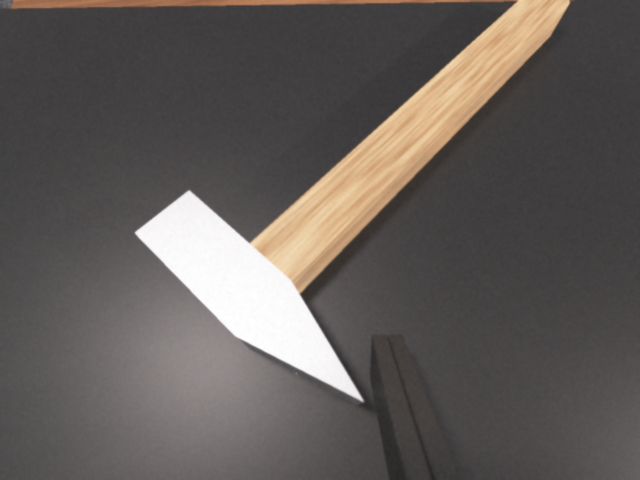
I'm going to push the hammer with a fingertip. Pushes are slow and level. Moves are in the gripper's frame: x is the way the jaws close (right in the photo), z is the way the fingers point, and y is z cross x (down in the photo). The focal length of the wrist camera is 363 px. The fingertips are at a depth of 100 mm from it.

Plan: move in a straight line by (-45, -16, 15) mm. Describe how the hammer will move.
It slides, and turns clockwise by about 30° (seen from above).
